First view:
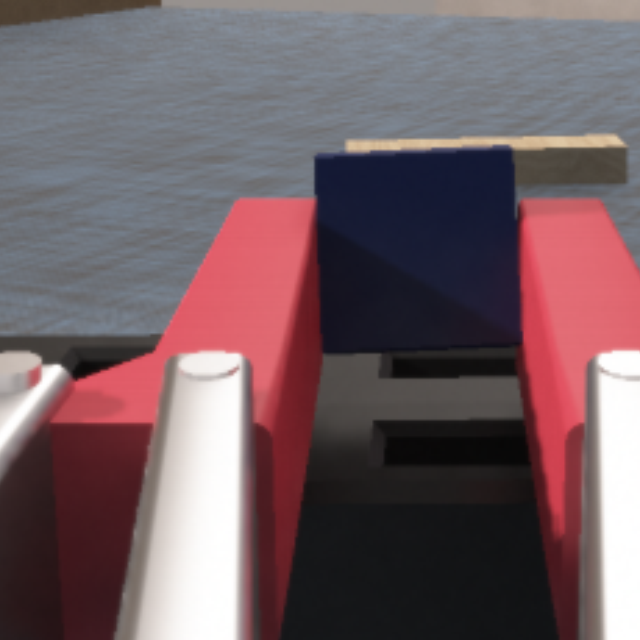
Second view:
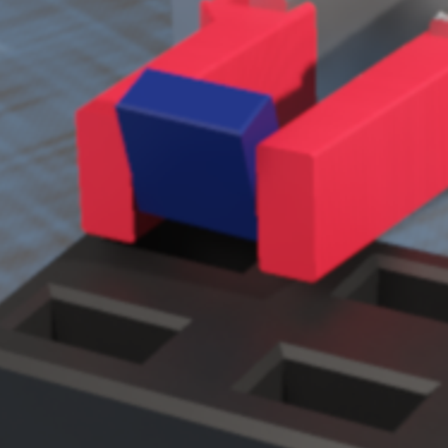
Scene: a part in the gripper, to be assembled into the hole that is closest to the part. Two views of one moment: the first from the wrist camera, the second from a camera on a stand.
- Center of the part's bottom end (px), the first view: [422, 348]
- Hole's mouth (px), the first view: [490, 441]
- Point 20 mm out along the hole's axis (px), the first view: [490, 258]
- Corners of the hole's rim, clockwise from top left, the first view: [385, 424], [593, 422], [603, 459], [382, 461]
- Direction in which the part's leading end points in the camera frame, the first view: [0.04, 1.00, -0.08]
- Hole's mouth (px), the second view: [195, 236]
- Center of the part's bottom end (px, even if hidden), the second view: [215, 208]
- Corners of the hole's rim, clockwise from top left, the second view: [114, 237], [151, 206], [277, 235], [240, 268]
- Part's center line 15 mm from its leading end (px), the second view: [199, 131]
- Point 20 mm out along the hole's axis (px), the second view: [185, 120]
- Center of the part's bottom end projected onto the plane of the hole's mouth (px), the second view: [219, 259]
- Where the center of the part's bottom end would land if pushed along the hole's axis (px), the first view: [423, 427]

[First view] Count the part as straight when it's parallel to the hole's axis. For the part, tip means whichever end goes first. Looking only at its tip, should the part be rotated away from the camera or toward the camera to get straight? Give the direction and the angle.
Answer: Away from the camera, 14°

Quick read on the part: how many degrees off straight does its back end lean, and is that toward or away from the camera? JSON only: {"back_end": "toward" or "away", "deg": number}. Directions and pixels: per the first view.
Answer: {"back_end": "away", "deg": 14}

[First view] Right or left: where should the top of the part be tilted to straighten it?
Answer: right

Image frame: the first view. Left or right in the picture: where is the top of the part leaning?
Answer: Left

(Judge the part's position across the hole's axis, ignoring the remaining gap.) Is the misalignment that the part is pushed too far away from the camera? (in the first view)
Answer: Yes

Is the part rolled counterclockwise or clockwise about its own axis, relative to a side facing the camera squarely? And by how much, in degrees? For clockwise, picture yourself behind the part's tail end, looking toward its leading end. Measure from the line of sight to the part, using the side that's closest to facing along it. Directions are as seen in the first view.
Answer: 0 deg

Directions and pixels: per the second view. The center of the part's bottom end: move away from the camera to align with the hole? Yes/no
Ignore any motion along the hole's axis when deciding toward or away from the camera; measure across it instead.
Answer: Yes

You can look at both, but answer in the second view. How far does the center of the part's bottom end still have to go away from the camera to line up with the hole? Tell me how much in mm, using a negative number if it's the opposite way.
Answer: 8
